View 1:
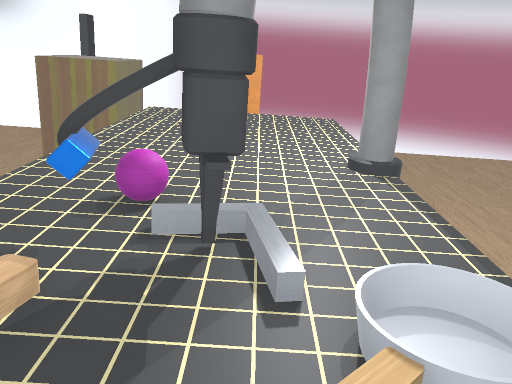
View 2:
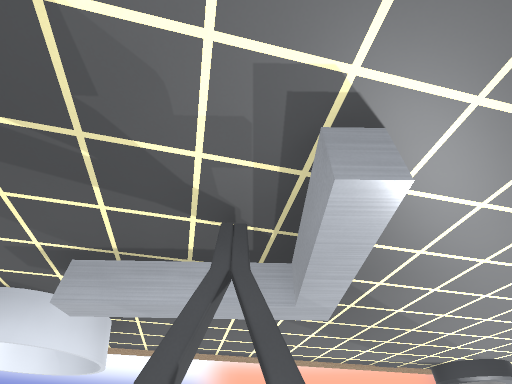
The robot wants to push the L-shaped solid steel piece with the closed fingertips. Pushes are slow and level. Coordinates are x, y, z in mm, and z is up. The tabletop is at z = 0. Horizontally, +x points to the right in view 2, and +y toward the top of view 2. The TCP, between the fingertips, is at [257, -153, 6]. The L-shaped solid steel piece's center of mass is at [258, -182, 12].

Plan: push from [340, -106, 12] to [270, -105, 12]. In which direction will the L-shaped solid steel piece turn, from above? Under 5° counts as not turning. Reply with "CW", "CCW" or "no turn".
CCW
